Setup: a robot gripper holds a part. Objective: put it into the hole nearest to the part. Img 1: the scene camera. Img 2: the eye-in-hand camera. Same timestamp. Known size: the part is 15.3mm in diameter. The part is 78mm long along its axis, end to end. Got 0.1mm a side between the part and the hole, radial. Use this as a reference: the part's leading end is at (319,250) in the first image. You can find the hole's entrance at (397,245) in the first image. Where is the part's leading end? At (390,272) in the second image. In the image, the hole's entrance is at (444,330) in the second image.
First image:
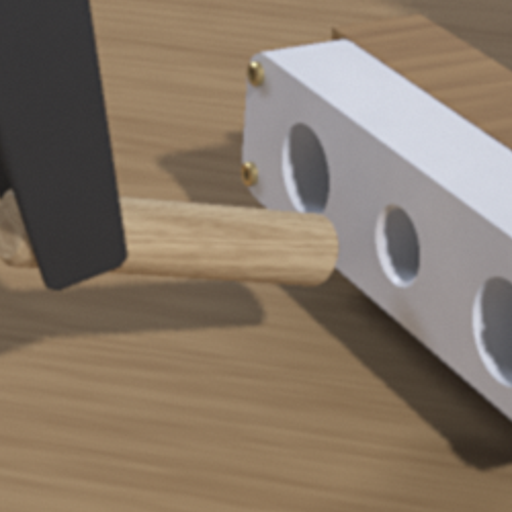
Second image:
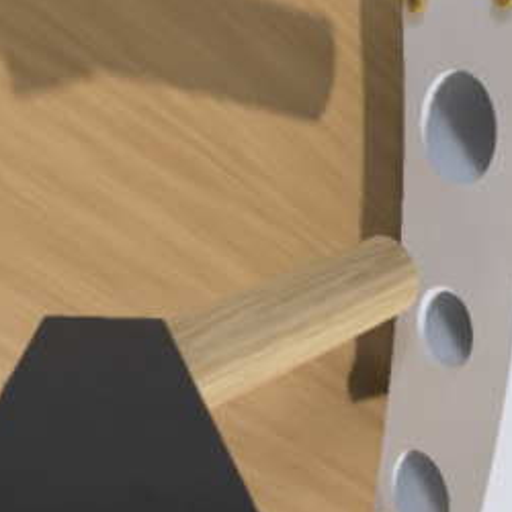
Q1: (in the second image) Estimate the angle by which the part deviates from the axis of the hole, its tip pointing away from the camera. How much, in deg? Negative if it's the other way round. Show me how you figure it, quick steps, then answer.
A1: If it were straight, the part would be seen about 55° from end-on
It's seen about 42° from end-on
Its rear end leans 55 - 42 = 13° toward the camera, so its tip points away from the camera
=> 13
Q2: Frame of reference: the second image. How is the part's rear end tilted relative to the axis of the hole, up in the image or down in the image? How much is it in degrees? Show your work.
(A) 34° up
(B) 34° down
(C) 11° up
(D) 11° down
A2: Tip at (390,272)
30 mm back along its center line: (280,323)
If it were straight, that would be at (250,294)
The difference has a component of 34.5 px down in the image
At about 5.87 px/mm, that's 34.5 / 5.87 = 5.9 mm
Its rear end leans asin(5.9 / 30) = 11° that way, so its tip points up in the image
=> D
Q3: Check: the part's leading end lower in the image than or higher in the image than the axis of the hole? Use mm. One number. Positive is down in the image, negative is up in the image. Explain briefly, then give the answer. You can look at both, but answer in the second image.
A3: Tip at (390,272), hole at (444,330)
Gap along the axis ≈ 11.3 mm
Pushed straight in, it lands at (434,265)
Its miss has a component of 65.7 px up in the image
Scale that way ≈ 5.02 px/mm
Offset = 65.7 / 5.02 = 13.1 mm
=> -13.1
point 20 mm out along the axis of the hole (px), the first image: (313,262)
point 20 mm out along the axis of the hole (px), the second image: (362,348)
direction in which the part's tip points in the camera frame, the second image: [0.86, -0.24, 0.45]
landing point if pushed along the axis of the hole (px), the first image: (366,241)
